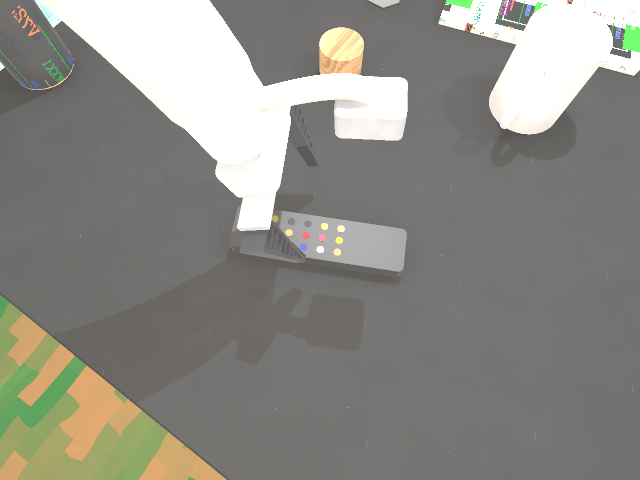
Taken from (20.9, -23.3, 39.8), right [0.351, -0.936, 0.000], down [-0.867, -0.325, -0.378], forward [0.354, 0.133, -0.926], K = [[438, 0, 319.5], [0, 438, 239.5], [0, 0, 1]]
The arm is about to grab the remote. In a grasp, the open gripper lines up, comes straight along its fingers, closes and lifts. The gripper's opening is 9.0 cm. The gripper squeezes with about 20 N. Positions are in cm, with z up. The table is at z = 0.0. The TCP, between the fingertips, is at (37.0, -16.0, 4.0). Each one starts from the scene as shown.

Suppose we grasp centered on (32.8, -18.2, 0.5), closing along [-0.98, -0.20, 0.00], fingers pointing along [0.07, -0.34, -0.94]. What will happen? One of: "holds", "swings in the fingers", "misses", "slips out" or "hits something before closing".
hits something before closing

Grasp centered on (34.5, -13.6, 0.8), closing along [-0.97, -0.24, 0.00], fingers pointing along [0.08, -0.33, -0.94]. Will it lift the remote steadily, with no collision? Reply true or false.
true

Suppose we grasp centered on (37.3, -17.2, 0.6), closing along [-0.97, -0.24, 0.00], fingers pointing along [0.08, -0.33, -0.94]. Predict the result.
It's held firmly, and lifts cleanly.

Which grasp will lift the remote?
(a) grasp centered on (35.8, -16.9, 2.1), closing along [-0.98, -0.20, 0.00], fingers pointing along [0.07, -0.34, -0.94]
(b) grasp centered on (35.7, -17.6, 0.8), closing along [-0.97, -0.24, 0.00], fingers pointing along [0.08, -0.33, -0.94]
(b)

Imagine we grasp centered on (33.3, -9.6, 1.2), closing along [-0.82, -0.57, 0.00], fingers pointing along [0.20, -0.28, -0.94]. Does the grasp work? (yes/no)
no

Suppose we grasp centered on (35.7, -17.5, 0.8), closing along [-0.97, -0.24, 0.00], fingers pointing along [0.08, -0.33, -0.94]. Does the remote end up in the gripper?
Yes

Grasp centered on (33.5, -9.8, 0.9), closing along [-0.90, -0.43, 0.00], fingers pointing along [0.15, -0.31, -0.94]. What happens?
It slips out as the fingers close.
